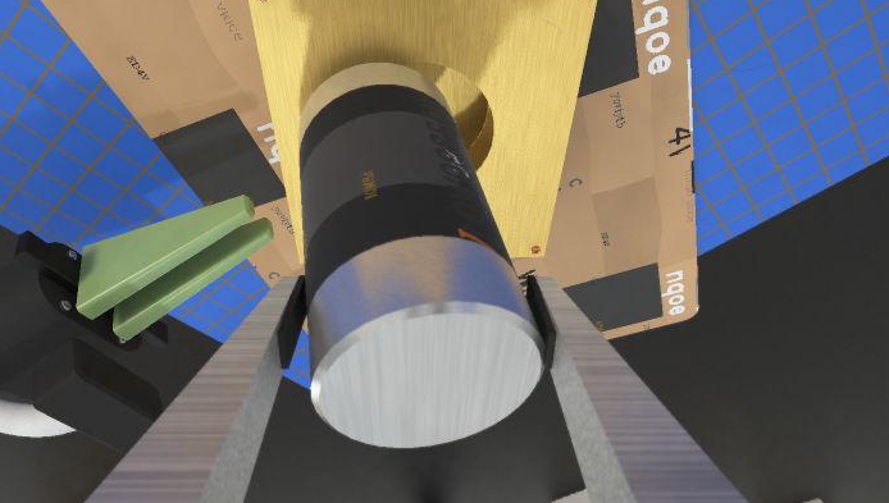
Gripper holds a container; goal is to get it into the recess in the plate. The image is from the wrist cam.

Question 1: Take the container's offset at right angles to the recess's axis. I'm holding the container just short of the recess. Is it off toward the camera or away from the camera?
It's off toward the camera.
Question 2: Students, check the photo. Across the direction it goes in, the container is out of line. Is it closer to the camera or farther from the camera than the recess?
Closer
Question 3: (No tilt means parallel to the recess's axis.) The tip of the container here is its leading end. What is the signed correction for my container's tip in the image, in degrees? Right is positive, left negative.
7°
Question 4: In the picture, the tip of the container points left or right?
left
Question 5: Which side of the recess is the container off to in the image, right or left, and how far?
Left, 18 mm
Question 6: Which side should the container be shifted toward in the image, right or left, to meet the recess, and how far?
Right, 18 mm
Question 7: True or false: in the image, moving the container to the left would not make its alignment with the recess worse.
False
